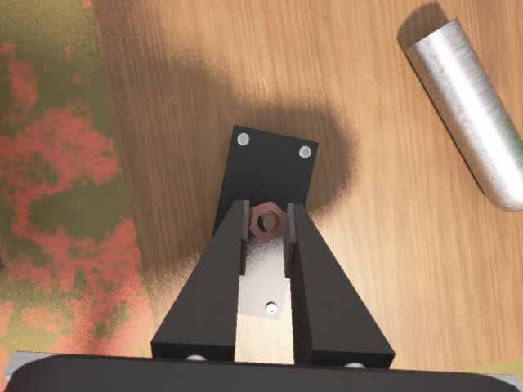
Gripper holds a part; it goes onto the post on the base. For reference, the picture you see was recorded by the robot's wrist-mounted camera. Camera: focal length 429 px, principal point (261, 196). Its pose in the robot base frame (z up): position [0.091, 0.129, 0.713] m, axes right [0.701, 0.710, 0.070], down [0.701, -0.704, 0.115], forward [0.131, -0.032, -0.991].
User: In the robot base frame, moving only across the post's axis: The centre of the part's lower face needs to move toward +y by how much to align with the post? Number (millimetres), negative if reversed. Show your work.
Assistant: Move to the right ≈ 4.3 mm, along [0.70, 0.71, 0.00]
Move toward the bottom of the picture ≈ 2.3 mm, along [0.71, -0.70, 0.00]
y: 4.3 × 0.71 + 2.3 × -0.7 = 1.4 mm
=> 1.4

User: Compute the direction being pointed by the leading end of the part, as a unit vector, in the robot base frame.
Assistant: [-0.01, -0.21, -0.98]

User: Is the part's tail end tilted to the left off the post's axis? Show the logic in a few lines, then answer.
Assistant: Leading end at (264, 221)
10 mm back along its center line: (271, 222)
If it were straight, that would be at (266, 226)
The difference has a component of 4.5 px to the right
At about 2.86 px/mm, that's 4.5 / 2.86 = 1.6 mm
Its tail end leans asin(1.6 / 10) = 9° that way, so its leading end points to the left
=> No

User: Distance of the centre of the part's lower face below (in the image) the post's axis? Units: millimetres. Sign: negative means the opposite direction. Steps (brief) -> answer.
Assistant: Leading end at (264, 221), post at (273, 223)
Gap along the axis ≈ 8.6 mm
Pushed straight on, it lands at (262, 217)
Its miss has a component of 5.7 px toward the top of the picture
Scale that way ≈ 2.52 px/mm
Offset = 5.7 / 2.52 = 2.3 mm
=> -2.3

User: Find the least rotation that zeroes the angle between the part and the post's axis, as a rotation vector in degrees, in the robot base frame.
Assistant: [12, -1, 0]

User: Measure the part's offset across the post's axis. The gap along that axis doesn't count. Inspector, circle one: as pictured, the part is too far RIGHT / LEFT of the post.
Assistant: Left

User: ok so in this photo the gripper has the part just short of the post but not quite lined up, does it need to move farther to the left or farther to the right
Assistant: farther to the right
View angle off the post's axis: 12°
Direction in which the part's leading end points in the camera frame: [-0.22, 0.03, 0.97]
